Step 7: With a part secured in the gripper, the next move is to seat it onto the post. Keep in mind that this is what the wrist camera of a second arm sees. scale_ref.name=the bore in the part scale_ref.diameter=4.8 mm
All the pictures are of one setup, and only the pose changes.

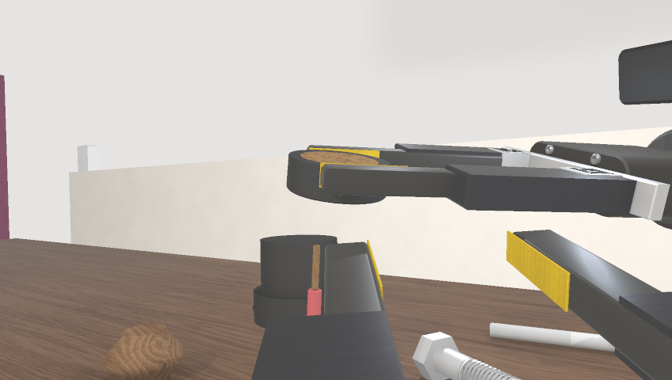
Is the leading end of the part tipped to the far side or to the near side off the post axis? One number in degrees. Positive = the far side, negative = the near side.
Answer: +10
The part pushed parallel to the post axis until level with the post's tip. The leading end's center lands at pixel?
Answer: (333, 245)

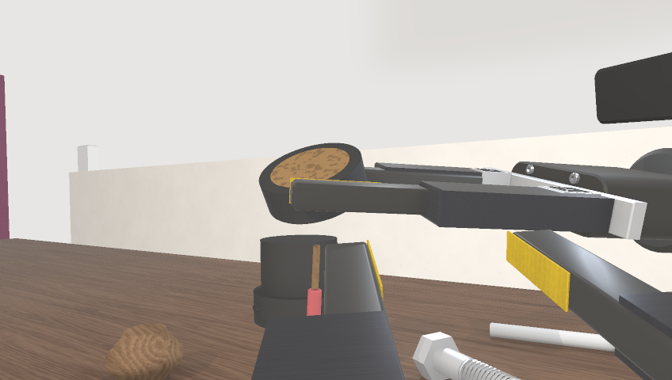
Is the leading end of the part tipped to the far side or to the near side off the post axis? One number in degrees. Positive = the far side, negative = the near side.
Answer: +25
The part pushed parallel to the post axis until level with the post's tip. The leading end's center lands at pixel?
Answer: (316, 246)

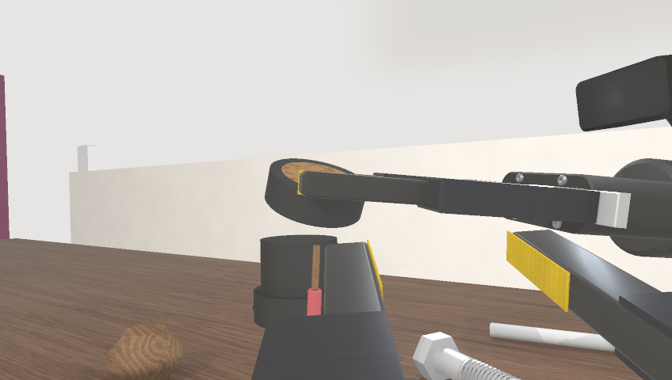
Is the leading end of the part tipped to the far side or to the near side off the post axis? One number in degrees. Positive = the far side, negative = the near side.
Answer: +17
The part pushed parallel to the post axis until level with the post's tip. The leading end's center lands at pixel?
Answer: (311, 243)

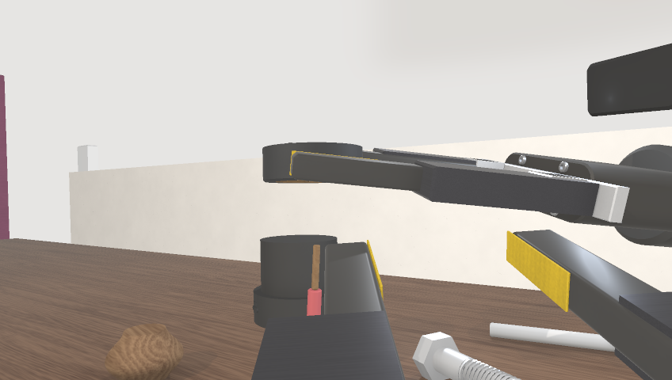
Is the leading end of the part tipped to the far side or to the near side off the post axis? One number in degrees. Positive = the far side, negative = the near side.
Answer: -4
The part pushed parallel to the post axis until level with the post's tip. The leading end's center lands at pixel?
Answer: (310, 244)

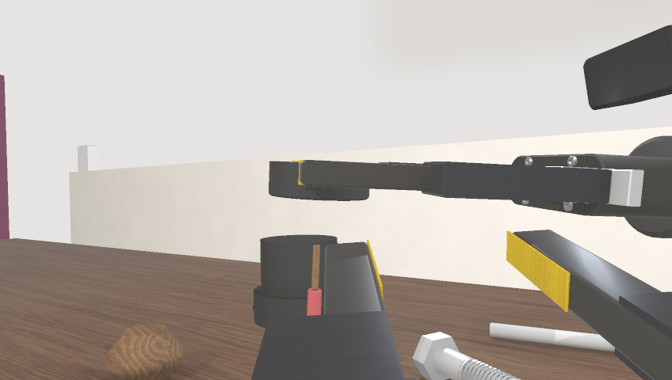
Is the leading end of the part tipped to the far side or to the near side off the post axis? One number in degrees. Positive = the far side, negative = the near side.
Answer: 0
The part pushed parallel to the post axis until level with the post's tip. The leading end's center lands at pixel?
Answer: (316, 245)

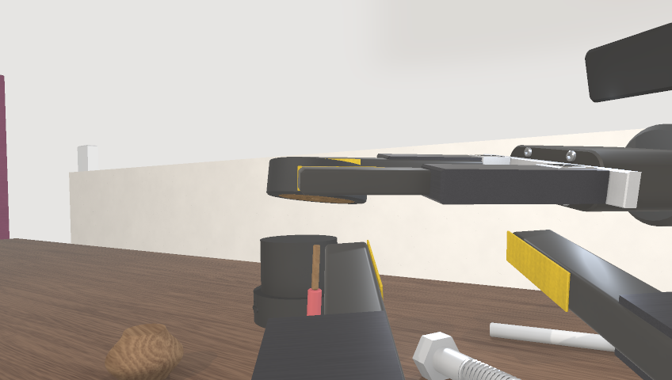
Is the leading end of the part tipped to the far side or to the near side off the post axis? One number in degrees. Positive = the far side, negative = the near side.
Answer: -9
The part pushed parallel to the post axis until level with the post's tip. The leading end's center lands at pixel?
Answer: (314, 244)

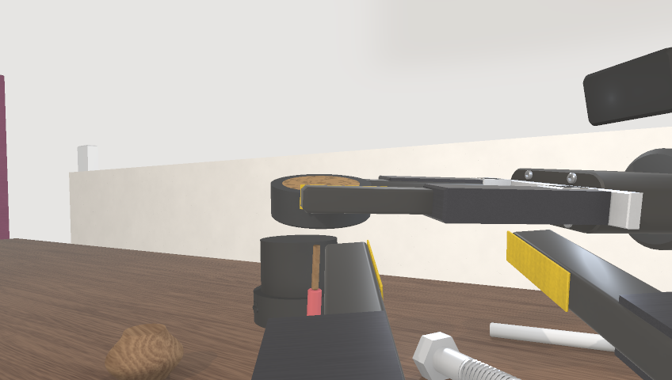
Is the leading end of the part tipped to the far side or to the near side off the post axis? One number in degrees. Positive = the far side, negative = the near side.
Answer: +9
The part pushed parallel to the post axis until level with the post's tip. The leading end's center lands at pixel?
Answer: (319, 244)

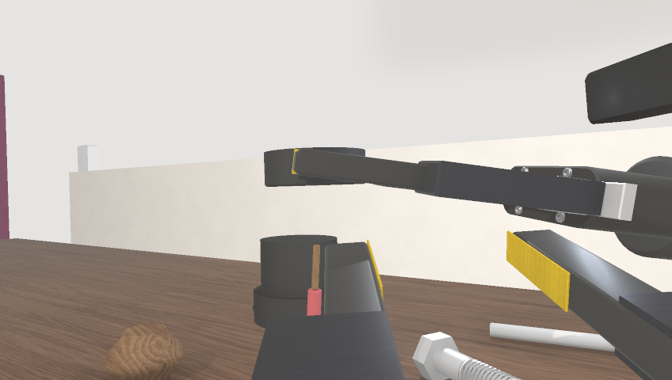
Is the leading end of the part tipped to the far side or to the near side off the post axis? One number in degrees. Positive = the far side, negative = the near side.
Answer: -3
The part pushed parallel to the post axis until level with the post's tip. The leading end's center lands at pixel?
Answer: (313, 245)
